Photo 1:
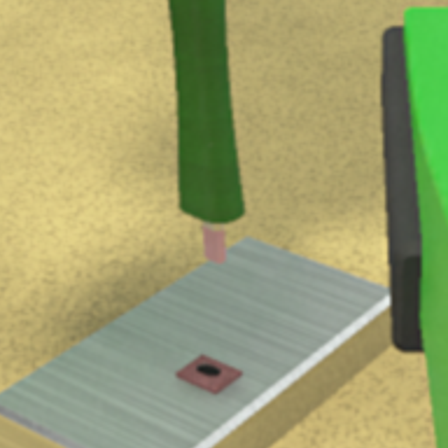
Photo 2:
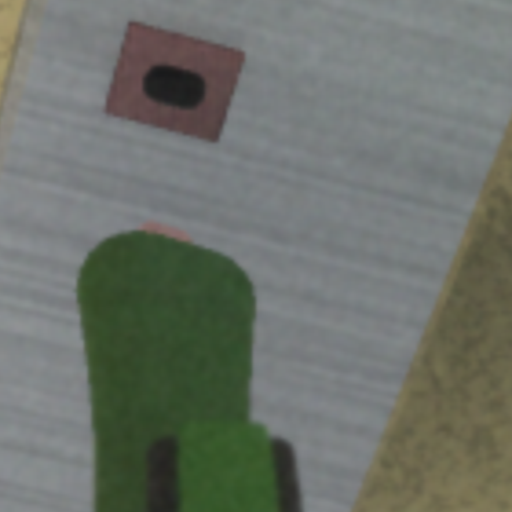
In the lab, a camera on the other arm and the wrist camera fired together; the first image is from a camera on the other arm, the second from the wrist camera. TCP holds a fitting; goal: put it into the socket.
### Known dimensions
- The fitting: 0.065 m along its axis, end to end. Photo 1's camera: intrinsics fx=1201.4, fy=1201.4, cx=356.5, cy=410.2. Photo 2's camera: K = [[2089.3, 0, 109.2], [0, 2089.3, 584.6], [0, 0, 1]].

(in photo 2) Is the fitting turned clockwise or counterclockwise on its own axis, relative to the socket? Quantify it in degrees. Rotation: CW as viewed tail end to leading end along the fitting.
2 deg clockwise
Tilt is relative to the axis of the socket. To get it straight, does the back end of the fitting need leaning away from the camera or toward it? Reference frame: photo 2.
Away from the camera
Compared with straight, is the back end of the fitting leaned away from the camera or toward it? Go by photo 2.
Toward the camera
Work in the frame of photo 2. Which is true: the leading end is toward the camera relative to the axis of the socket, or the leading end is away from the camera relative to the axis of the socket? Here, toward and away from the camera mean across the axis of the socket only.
away
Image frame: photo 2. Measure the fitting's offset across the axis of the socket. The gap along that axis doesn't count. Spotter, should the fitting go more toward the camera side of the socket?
Yes
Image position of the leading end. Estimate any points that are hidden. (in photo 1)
(215,258)
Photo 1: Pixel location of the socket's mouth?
(208,370)
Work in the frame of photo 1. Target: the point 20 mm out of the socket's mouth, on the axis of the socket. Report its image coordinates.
(202,275)
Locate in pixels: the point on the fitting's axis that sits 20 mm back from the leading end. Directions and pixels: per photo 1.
(207,152)
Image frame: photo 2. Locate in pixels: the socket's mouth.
(174,87)
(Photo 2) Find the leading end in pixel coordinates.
(163,239)
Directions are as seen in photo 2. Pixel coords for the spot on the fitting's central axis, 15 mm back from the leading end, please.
(167,330)
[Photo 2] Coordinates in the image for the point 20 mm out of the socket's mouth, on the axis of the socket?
(181,189)
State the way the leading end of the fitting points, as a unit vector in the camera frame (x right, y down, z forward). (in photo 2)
[0.01, -0.53, 0.85]
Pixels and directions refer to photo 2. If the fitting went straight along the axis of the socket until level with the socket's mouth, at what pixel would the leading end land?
(158,122)
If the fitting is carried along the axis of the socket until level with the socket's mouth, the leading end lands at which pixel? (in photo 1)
(221,362)
